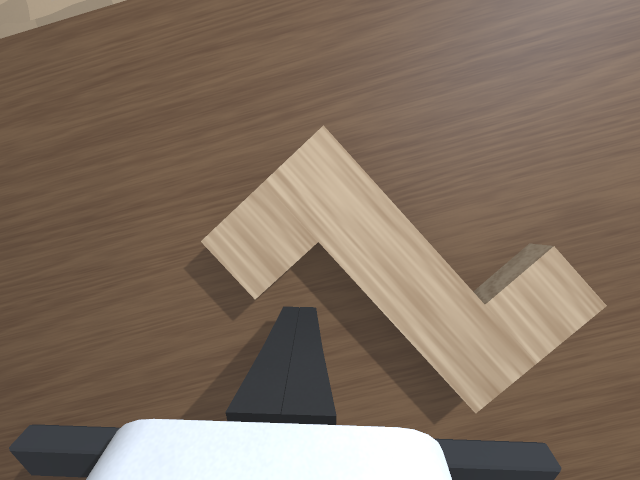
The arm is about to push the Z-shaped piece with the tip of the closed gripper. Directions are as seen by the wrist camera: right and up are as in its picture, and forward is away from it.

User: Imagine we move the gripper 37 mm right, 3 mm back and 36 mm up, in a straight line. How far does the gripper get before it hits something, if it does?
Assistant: About 19 mm
